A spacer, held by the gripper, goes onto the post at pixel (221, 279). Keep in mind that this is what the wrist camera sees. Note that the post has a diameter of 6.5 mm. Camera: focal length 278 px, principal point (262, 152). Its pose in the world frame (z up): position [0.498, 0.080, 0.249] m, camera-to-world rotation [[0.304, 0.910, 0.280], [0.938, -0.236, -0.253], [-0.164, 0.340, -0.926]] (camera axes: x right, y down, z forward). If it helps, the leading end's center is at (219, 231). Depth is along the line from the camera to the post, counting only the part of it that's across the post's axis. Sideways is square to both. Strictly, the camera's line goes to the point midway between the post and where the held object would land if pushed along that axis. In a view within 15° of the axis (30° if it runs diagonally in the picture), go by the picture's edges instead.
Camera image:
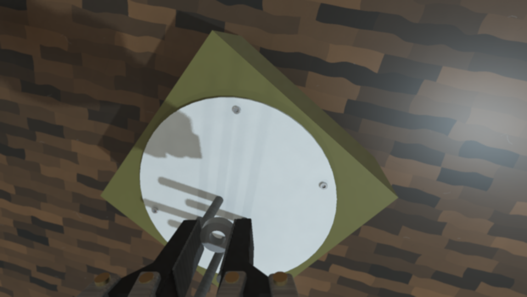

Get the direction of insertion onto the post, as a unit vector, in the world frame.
[0.00, 0.00, -1.00]
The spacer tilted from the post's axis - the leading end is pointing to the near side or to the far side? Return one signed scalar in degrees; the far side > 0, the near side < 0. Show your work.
If it were straight, the spacer would be seen about 40° from end-on
It's seen about 37° from end-on
Its rear end leans 40 - 37 = 3° to the near side, so its leading end points to the far side
Answer: 3
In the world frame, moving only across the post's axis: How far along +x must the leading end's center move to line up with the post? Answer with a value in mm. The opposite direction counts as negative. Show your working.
Move right ≈ 10.9 mm, along [0.64, 0.77, 0.00]
Move to the far side ≈ 38.8 mm, along [0.77, -0.64, 0.00]
x: 10.9 × 0.64 + 38.8 × 0.77 = 36.9 mm
Answer: 36.9
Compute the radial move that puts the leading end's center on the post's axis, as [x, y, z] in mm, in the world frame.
[36.7, -16.5, 0.0]
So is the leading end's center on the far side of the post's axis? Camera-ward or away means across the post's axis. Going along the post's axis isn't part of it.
No
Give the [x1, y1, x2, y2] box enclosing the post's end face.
[216, 275, 227, 284]
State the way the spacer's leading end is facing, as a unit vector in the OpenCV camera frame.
[0.07, -0.32, 0.94]
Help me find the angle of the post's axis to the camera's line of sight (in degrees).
48
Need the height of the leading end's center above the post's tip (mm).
10.6
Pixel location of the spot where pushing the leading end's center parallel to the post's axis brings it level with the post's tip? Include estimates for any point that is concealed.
(226, 218)
